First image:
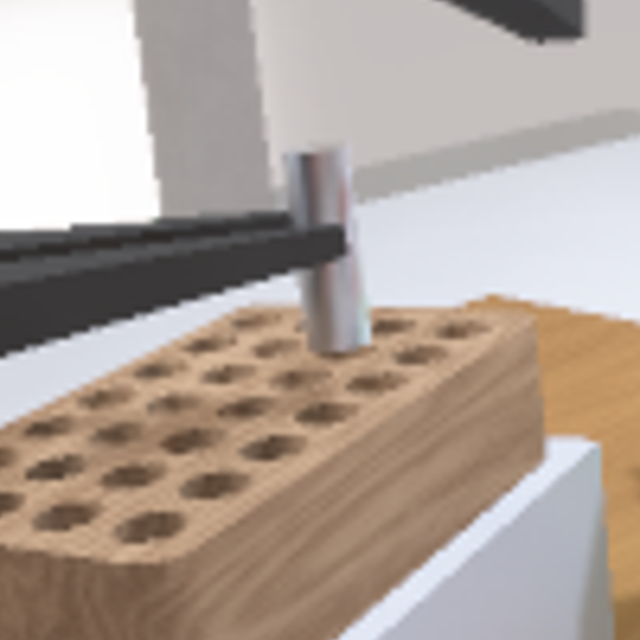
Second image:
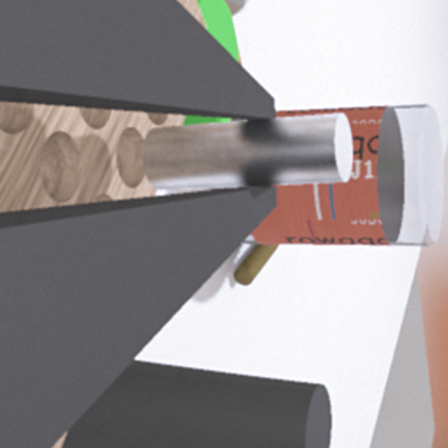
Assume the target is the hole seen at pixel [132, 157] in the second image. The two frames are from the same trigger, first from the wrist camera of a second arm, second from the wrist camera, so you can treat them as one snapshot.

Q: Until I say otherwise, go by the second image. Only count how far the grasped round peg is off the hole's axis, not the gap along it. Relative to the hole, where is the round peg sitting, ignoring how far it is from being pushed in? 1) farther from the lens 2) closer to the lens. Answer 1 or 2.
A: 2
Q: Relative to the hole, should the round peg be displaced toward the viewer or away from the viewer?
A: Away from the viewer
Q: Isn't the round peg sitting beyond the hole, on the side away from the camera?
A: No
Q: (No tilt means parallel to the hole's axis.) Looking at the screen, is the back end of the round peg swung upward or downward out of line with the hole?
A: upward
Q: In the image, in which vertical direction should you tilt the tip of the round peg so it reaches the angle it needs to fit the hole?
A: Up
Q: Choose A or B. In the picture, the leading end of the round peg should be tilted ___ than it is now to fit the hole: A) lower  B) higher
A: B
